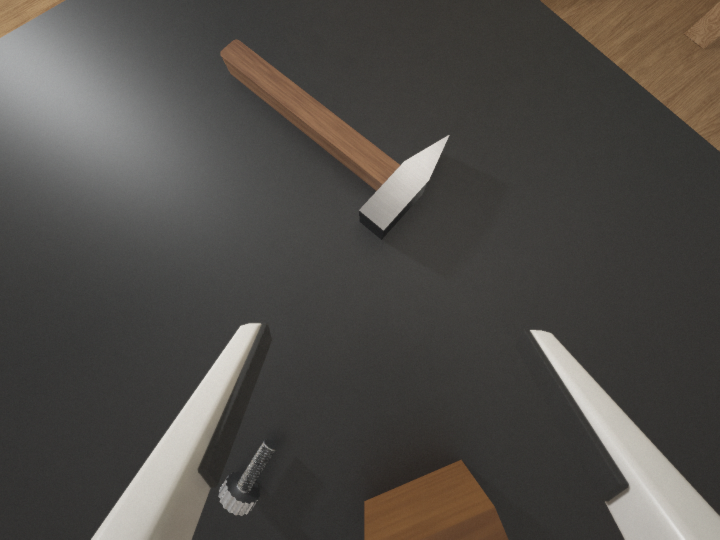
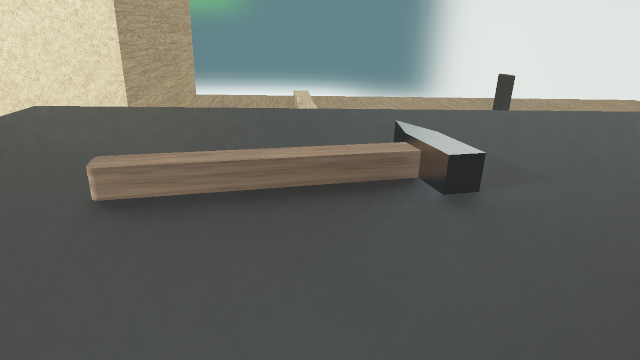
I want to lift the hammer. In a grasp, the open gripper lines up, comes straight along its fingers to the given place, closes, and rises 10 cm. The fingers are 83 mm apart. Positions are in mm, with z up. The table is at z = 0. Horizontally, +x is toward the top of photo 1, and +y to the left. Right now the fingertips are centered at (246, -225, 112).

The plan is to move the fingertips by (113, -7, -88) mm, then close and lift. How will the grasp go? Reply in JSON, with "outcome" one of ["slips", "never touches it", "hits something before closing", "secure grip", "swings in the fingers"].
{"outcome": "slips"}
